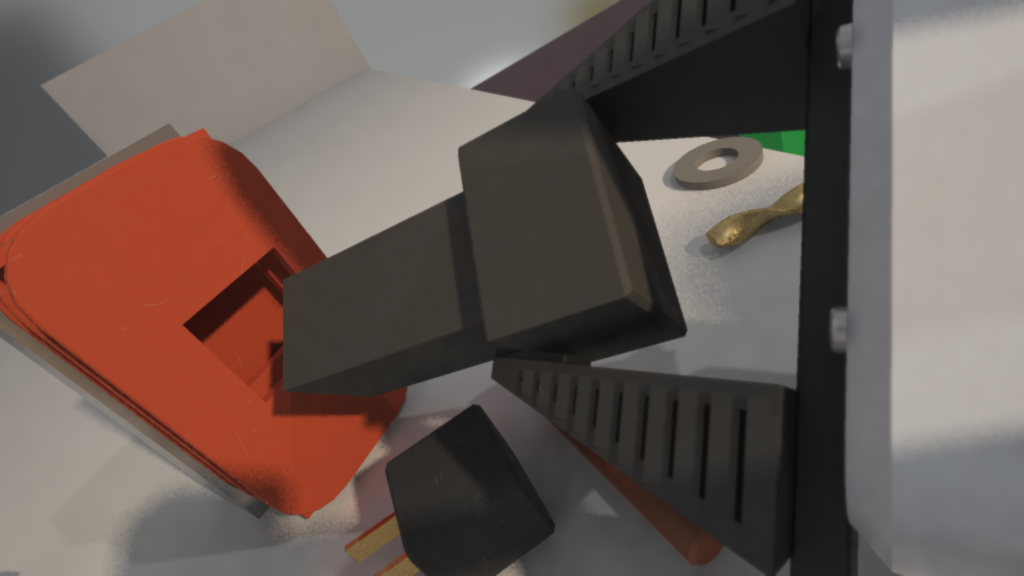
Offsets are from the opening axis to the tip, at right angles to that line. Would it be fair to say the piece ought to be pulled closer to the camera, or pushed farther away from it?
pulled
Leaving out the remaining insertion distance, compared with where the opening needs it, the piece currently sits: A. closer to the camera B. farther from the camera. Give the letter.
B
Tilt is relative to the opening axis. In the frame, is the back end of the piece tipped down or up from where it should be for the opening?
up
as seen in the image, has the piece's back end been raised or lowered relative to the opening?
it's been raised.
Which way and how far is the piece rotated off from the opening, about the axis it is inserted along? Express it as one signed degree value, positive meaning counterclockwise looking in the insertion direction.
+36°
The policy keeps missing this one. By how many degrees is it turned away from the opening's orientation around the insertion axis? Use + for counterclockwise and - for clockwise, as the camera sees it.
36°
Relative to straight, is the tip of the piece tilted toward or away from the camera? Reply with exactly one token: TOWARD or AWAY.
TOWARD
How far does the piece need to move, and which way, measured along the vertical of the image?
3 mm toward the top
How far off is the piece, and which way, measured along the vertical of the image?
3 mm toward the bottom
